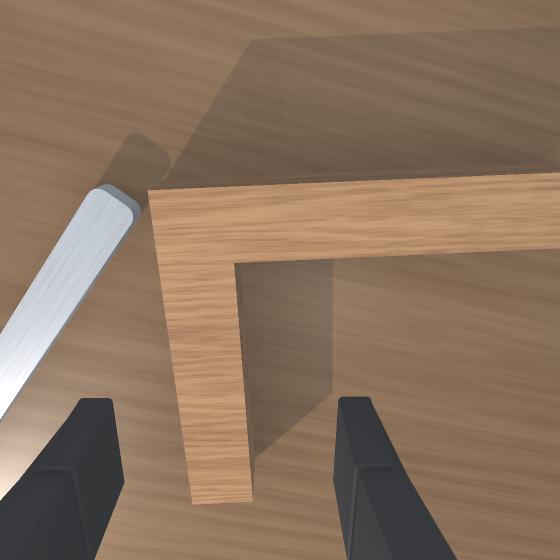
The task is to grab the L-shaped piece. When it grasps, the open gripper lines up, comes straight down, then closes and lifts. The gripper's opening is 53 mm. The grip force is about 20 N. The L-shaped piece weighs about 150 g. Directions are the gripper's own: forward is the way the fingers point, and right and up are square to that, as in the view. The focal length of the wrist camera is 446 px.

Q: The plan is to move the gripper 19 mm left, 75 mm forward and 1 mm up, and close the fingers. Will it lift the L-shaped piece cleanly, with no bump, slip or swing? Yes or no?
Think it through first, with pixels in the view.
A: Open fingertips: (130, 310) and (263, 310)
Their height above the table: 31 mm
Way in: clear.
Between the pads: nothing. They close 2 mm short of it.
Answer: No
